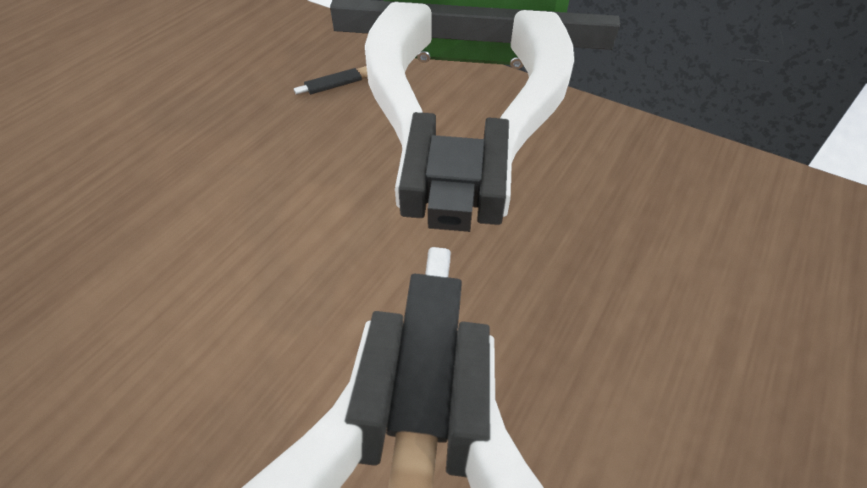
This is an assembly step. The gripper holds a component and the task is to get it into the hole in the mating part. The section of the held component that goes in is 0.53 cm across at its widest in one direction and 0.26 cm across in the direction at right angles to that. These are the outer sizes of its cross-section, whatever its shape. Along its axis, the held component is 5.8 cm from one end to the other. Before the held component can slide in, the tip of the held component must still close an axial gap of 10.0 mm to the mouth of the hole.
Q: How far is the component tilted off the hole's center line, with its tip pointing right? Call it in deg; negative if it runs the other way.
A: 0
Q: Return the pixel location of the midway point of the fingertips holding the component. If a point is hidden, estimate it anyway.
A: (429, 336)
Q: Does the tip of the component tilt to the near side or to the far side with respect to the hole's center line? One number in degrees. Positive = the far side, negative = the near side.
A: 0
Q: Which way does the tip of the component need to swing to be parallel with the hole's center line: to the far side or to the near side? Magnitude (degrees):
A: 0 degrees
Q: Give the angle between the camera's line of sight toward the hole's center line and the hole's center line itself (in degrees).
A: 52 degrees
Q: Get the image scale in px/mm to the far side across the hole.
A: 2.5
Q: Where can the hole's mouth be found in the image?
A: (449, 220)
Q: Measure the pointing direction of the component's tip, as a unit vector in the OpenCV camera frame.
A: [0.11, -0.81, 0.58]
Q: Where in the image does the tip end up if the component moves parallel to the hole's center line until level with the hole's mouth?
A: (443, 217)
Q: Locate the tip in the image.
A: (439, 251)
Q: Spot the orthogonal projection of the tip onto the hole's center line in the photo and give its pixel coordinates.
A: (445, 253)
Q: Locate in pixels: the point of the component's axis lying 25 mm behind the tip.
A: (427, 348)
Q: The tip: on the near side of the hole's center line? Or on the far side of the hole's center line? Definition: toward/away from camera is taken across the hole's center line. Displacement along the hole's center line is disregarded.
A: near side
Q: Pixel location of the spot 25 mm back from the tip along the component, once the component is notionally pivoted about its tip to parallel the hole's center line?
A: (427, 348)
